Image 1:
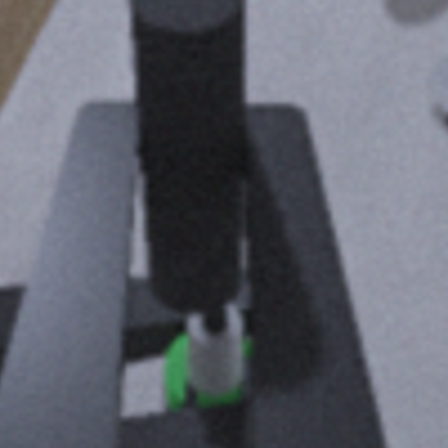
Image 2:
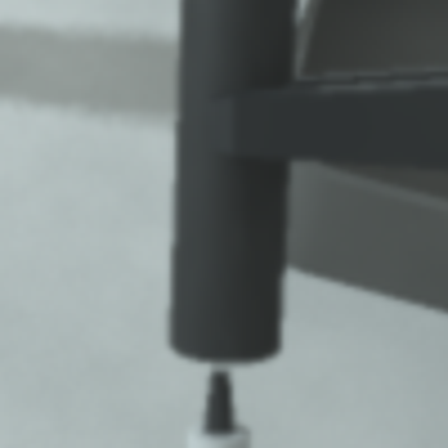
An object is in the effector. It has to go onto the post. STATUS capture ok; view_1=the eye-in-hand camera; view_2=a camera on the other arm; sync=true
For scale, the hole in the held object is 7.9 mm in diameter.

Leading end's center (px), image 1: [196, 274]
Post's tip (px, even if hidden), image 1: [215, 289]
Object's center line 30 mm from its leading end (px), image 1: [189, 74]
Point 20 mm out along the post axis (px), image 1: [218, 162]
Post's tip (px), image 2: [220, 371]
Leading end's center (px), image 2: [224, 349]
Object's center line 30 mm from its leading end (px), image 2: [238, 20]
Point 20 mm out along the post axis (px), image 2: [224, 160]
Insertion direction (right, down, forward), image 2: [-0.02, 0.99, 0.13]
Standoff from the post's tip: 2.8 mm
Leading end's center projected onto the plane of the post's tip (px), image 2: [224, 378]
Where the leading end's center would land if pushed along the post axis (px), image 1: [195, 290]
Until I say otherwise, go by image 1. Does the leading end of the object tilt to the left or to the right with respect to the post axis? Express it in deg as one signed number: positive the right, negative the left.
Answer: 1
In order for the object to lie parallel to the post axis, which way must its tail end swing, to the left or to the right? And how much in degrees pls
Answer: Right, 1 deg
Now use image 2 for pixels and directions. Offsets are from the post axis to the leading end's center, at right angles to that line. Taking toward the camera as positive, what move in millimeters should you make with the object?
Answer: -2.1 mm
